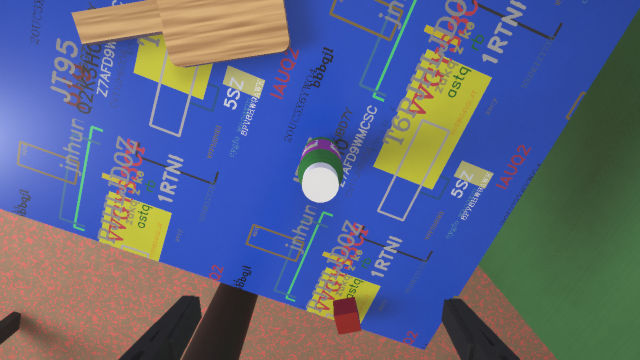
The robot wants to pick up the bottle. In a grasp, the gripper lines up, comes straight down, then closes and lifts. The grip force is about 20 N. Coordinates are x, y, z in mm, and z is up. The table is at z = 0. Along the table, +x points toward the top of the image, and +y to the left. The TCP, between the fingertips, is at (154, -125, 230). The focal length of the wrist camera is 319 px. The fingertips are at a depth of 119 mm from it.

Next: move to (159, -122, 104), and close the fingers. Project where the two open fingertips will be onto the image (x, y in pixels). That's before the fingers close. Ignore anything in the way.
(257, 185) and (377, 187)

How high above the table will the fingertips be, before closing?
104 mm

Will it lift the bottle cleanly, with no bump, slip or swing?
No

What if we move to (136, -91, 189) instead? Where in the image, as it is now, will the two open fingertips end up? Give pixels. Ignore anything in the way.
(167, 280) and (342, 282)

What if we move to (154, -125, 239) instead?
(191, 323) and (451, 326)

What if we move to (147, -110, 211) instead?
(182, 289) and (388, 291)
